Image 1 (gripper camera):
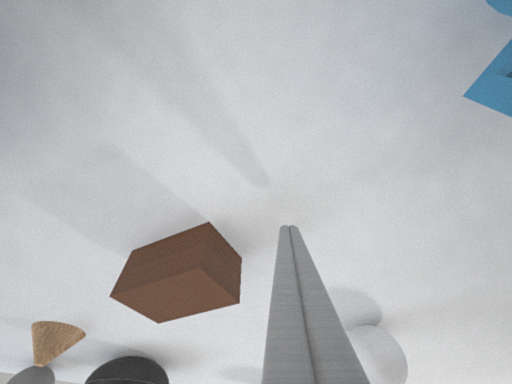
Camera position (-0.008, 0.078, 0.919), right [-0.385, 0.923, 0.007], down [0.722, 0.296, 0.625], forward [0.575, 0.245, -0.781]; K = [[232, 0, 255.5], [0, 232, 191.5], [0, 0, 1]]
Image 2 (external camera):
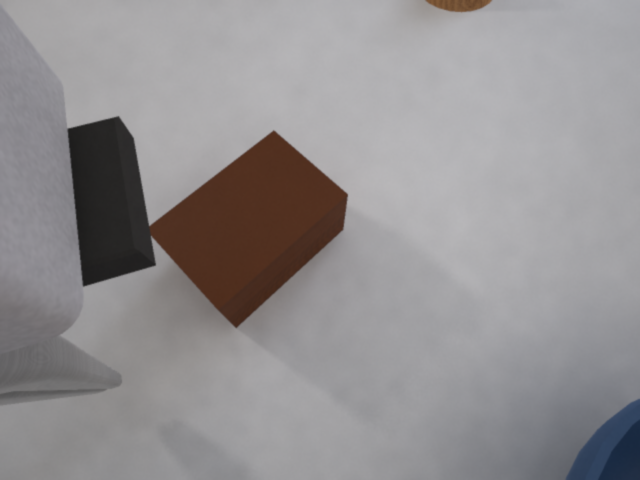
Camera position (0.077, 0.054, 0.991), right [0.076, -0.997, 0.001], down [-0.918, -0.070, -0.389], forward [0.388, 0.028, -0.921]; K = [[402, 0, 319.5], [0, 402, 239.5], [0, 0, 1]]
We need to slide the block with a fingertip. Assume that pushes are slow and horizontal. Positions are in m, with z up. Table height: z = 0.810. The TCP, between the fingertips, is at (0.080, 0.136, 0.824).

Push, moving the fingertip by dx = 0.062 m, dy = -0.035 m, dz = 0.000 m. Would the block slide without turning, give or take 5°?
No.
